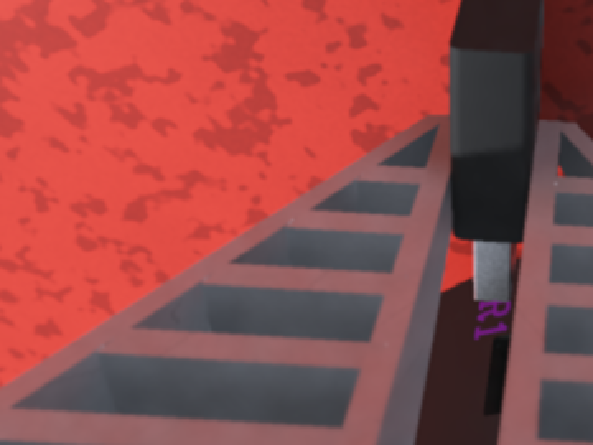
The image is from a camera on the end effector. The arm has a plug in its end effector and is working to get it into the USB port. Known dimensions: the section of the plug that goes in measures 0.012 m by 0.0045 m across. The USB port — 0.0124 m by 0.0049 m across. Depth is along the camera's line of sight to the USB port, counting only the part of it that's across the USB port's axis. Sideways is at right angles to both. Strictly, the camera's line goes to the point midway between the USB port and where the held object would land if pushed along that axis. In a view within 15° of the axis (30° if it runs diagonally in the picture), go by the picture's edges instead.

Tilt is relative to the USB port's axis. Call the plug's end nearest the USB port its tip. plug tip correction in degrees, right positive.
19
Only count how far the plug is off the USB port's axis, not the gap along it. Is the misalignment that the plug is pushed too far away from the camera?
Yes
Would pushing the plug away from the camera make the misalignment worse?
Yes
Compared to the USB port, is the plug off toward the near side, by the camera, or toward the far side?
Toward the far side, 9.8 mm.
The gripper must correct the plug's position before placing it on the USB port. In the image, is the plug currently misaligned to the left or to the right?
To the right
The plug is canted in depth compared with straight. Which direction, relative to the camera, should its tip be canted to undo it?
Toward the camera
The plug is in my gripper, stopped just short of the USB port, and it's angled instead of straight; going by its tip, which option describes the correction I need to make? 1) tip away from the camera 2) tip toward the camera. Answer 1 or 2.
2
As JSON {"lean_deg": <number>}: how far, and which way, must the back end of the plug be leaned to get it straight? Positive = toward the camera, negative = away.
{"lean_deg": -8}
